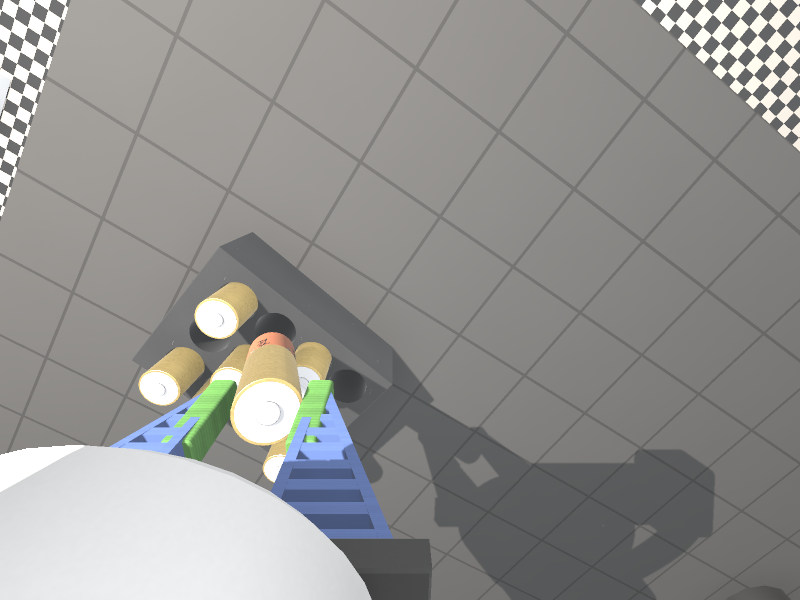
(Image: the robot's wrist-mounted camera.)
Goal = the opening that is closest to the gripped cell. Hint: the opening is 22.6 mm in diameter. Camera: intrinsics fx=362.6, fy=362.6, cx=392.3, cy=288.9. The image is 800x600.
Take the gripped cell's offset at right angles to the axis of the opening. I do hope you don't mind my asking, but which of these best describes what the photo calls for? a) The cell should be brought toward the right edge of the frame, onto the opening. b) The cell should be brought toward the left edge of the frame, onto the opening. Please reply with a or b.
b

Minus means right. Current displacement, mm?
-6.5 mm

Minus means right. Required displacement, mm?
6.5 mm

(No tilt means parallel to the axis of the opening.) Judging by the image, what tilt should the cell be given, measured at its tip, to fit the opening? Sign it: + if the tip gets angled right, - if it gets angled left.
17°

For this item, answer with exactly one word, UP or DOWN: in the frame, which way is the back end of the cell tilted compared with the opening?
UP

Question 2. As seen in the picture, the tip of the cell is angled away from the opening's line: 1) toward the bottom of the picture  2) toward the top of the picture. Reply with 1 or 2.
1
